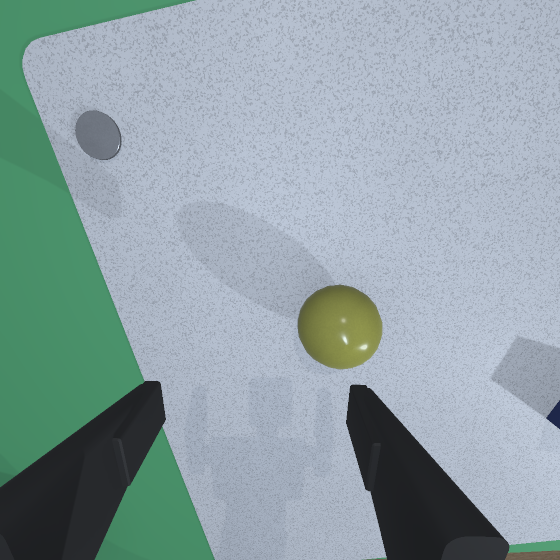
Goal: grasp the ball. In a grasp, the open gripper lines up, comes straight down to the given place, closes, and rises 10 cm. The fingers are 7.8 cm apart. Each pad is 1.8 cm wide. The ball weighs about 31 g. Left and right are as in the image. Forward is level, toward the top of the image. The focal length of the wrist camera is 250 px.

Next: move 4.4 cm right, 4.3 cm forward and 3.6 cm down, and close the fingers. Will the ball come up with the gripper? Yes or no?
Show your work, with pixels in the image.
Open fingertips: (269, 279) and (422, 282)
Their height above the table: 2.9 cm
Way in: clear.
The fingers overlap it by 0.6 cm from their tips.
They meet a corner or a slope.
That's too steep for friction to hold.
Answer: No

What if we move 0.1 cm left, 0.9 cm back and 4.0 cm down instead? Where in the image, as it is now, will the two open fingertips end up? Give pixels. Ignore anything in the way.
(194, 362) and (327, 364)

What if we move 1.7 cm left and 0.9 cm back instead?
(128, 417) and (307, 421)

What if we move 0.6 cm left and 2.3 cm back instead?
(156, 442) and (329, 445)

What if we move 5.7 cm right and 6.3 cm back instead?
(295, 506) and (453, 509)

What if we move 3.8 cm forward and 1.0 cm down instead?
(162, 309) and (348, 312)

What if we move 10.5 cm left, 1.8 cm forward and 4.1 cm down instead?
(7, 319) and (145, 321)

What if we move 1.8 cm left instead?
(122, 400) and (306, 403)
